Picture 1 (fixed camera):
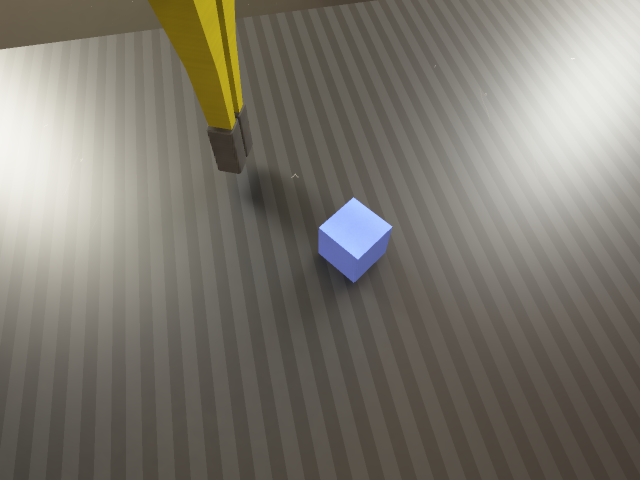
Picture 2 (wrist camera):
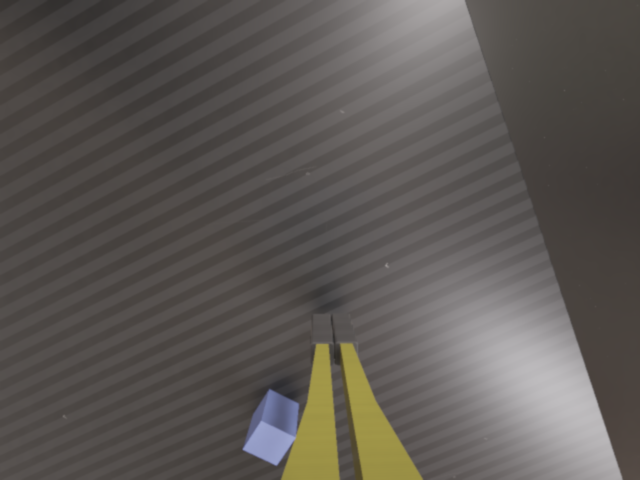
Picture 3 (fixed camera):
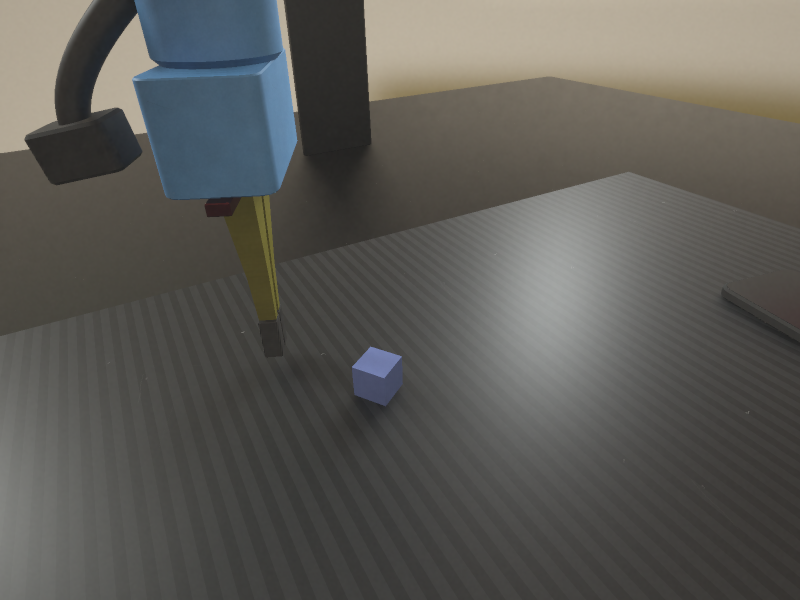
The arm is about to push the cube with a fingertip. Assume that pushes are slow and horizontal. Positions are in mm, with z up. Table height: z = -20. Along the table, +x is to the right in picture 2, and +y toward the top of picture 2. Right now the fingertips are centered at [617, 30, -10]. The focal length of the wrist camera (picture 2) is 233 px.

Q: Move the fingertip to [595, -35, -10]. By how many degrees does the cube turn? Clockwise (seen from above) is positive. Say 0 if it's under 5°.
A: 40

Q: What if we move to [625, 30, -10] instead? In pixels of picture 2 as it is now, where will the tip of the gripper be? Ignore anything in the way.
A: [345, 323]

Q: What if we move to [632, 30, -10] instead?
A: [359, 322]
